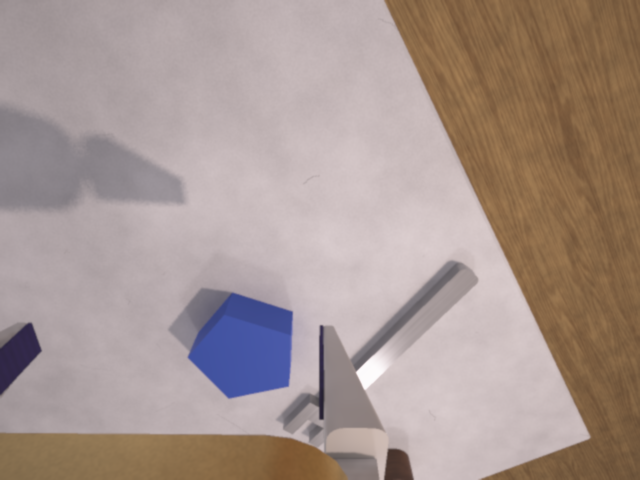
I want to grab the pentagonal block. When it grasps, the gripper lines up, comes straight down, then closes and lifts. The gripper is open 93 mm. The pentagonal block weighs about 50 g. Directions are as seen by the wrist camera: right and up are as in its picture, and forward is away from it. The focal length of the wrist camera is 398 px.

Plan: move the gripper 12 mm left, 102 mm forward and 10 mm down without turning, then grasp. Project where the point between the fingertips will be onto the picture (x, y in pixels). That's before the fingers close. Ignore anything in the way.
[219, 312]

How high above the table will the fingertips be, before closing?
6 mm

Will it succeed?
Yes
